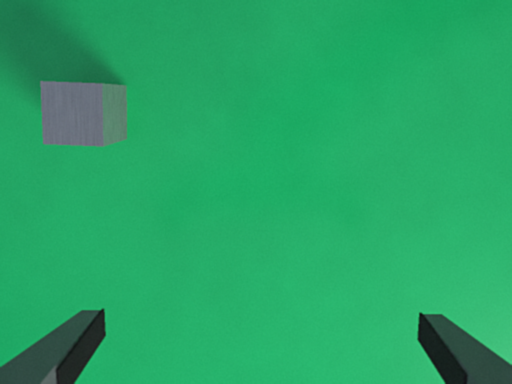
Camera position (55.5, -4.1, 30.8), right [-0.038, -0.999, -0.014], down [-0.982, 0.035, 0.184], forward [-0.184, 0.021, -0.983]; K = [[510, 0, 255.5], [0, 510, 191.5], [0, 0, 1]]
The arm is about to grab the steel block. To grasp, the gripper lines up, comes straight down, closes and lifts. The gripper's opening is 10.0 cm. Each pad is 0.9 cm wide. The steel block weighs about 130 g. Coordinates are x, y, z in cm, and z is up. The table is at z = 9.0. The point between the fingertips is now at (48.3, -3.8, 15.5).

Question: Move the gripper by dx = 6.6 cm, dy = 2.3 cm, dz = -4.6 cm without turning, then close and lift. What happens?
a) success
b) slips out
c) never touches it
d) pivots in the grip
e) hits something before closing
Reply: e

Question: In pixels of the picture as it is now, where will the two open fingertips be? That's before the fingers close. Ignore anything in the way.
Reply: (67, 113) and (326, 115)
